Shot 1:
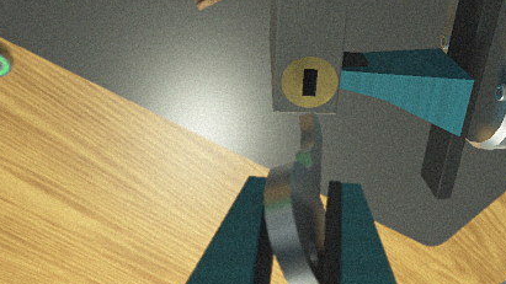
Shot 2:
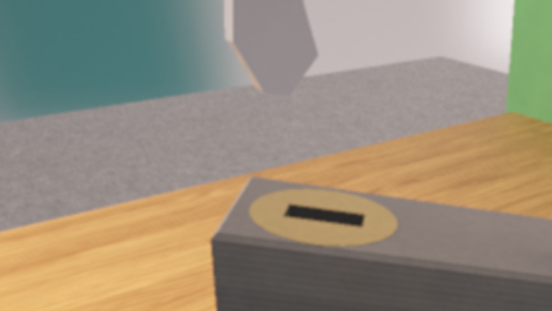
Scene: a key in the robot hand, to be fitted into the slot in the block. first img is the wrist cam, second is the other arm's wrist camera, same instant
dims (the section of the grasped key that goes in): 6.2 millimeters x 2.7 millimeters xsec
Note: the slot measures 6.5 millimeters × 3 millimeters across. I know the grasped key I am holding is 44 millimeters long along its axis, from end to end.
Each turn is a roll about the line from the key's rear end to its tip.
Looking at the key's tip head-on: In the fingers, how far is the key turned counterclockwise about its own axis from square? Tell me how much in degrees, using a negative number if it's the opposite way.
-24
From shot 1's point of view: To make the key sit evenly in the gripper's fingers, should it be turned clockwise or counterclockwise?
clockwise
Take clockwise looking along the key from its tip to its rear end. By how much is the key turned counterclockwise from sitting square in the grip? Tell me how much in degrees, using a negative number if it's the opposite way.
-24
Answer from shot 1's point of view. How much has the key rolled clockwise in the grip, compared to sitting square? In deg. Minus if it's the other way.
-24
